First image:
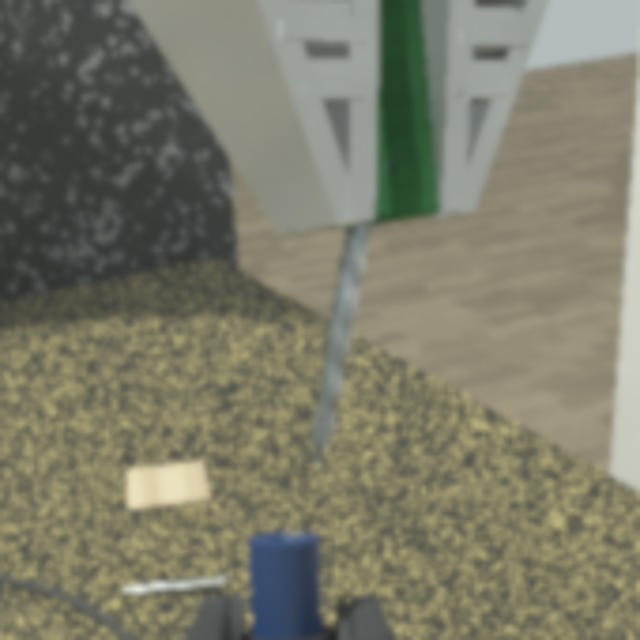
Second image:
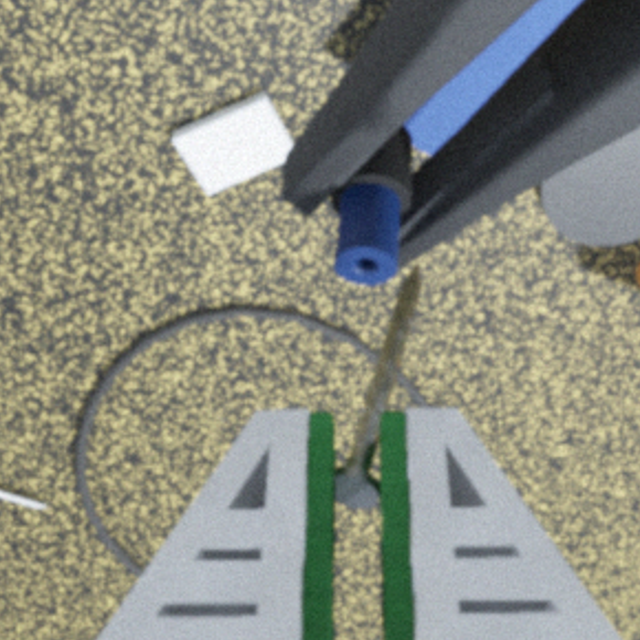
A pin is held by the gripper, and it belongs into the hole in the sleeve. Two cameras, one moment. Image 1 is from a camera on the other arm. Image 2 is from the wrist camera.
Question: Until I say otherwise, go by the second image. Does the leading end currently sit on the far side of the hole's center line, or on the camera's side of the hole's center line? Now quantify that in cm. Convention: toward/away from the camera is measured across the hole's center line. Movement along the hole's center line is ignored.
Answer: Camera's side, 1.42 cm
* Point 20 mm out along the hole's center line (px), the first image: (274, 367)
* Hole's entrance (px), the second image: (365, 266)

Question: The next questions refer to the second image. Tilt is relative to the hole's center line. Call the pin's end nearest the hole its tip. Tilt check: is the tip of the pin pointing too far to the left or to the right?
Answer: right

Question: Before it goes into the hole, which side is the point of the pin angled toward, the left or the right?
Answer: It's angled toward the right.
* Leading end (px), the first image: (315, 467)
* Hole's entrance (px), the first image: (283, 538)
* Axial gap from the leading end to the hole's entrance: 1.01 cm

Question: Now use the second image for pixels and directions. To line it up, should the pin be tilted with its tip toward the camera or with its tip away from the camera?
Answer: Tilt it 7° with its tip toward the camera.

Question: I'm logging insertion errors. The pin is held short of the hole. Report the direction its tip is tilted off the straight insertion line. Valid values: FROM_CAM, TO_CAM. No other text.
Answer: FROM_CAM
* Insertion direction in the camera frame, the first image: [0.05, 0.97, 0.25]
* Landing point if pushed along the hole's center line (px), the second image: (419, 200)
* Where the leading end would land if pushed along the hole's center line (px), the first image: (319, 561)
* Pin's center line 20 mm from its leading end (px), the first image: (349, 274)
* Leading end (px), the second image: (417, 264)

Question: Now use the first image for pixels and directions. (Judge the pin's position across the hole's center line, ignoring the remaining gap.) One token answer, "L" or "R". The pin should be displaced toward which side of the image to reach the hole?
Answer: L

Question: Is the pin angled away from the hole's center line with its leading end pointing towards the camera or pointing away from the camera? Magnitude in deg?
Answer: Towards, 2 degrees
